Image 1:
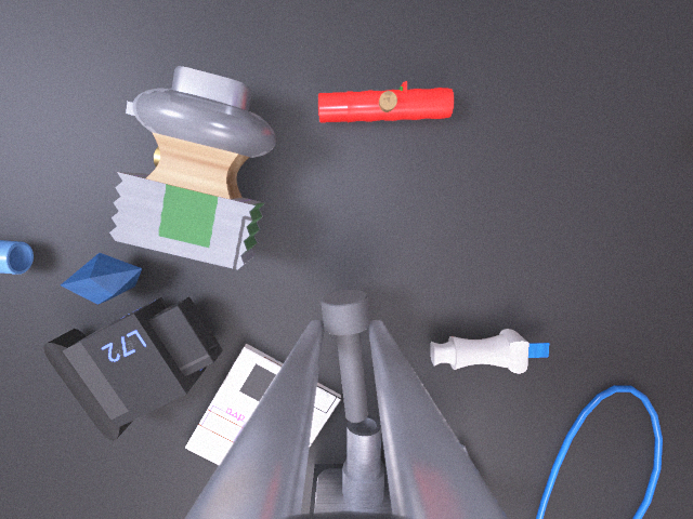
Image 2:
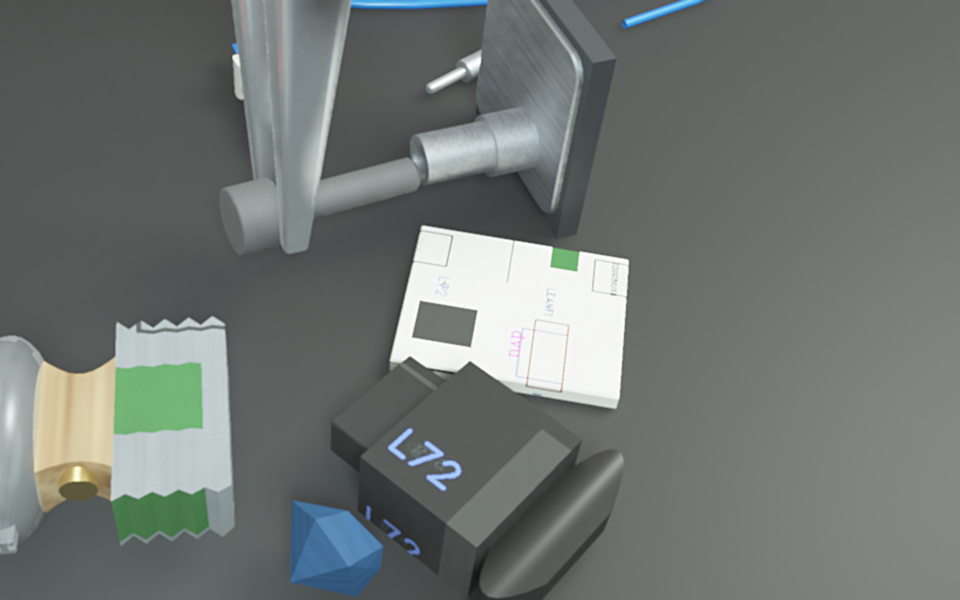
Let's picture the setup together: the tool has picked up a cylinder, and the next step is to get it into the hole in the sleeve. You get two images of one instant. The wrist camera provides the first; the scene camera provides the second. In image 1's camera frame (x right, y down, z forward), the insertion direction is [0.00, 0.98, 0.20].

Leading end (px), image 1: (357, 418)
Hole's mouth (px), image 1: (364, 425)
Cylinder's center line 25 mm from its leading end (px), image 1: (352, 372)
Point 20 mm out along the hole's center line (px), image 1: (364, 387)
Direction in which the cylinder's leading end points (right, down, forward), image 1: [0.10, 0.97, 0.23]
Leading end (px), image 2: (415, 172)
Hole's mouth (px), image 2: (419, 160)
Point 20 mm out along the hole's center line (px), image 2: (361, 172)
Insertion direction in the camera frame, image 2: [0.91, -0.23, 0.33]
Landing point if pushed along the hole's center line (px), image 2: (422, 171)
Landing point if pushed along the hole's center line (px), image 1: (357, 422)
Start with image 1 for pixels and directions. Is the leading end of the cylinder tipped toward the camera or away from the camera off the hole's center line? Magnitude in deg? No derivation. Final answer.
Away, 2°
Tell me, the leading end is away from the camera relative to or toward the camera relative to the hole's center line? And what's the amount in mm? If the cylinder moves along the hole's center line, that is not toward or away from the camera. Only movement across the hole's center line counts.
Away, 1.8 mm
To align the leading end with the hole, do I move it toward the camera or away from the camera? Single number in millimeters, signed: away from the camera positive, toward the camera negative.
-1.8
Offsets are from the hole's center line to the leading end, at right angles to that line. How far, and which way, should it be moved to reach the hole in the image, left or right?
3.4 mm right
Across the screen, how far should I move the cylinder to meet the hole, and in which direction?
3.4 mm to the right
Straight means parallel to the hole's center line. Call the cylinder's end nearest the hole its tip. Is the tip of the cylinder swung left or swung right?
It's swung right.
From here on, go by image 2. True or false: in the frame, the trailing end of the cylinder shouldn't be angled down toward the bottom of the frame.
True
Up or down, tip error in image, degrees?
Up 3°
